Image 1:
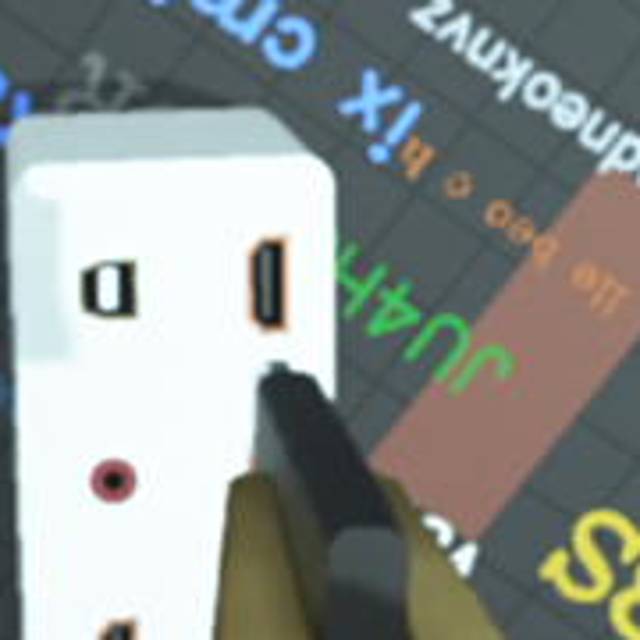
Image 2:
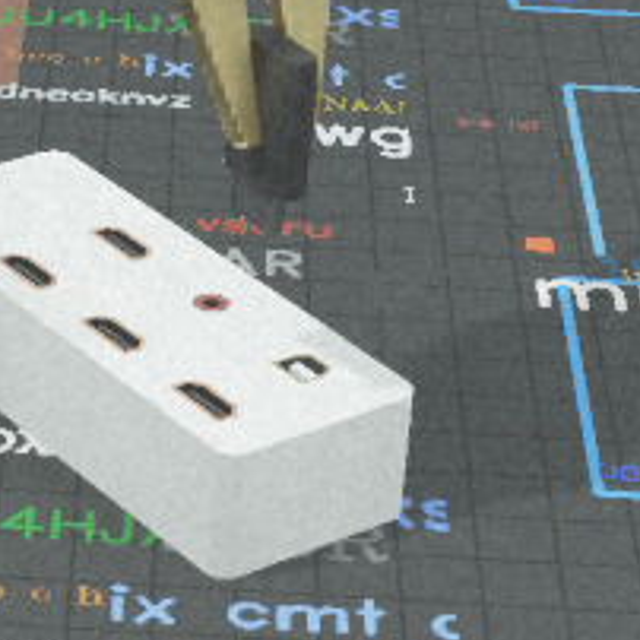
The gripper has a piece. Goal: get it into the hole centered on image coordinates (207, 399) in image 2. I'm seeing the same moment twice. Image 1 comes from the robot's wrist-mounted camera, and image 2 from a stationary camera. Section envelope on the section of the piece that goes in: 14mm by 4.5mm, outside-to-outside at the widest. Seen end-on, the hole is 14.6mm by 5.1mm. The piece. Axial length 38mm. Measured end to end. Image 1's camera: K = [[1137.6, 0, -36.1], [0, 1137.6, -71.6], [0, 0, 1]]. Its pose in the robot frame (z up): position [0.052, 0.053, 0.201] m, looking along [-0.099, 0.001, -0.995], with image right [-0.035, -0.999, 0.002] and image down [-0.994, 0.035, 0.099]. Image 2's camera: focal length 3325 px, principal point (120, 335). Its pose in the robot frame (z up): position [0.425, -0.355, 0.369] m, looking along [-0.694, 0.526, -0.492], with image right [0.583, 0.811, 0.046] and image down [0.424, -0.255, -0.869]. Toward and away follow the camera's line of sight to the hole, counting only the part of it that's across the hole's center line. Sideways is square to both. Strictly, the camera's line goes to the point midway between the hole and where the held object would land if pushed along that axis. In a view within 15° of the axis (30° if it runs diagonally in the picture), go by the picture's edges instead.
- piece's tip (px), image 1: (267, 411)
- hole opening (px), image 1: (267, 284)
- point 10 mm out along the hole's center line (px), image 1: (285, 312)
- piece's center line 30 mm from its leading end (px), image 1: (339, 568)
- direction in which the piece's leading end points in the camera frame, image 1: [0.03, -0.09, 1.00]
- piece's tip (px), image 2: (259, 221)
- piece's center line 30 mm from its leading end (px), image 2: (275, 83)
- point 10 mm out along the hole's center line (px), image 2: (210, 356)
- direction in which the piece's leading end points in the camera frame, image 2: [-0.08, 0.87, 0.48]
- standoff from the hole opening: 37.7 mm
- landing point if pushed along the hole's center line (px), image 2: (247, 386)
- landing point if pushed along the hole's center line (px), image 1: (203, 286)
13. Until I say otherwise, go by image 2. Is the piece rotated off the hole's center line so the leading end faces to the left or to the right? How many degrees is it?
left, 2 deg
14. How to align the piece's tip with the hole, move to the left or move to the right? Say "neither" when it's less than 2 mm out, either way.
left
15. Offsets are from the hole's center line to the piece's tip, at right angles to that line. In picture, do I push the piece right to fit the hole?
No
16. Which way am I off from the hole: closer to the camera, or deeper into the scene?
Deeper into the scene.
